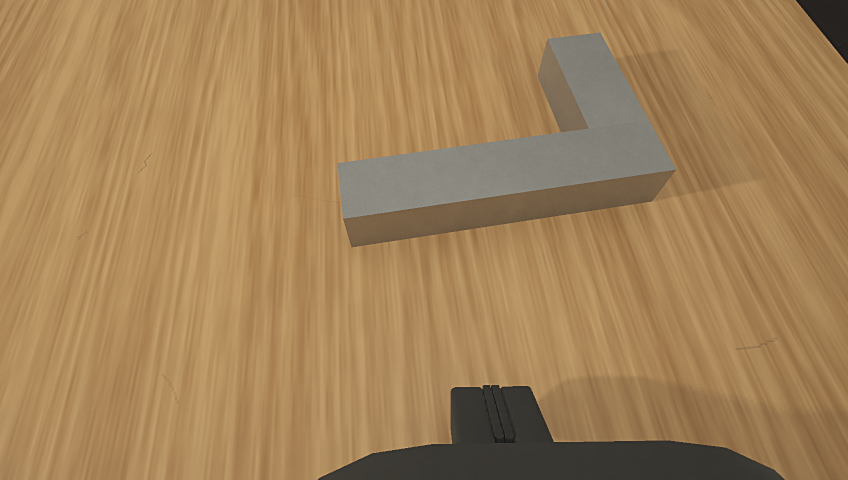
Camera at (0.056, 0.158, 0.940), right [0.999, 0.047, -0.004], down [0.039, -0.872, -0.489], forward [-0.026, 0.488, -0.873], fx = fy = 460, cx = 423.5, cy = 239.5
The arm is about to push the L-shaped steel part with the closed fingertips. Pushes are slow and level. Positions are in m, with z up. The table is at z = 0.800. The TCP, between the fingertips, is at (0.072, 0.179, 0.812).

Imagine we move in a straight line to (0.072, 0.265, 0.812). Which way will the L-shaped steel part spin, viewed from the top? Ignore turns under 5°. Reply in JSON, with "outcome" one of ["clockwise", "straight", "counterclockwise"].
{"outcome": "clockwise"}
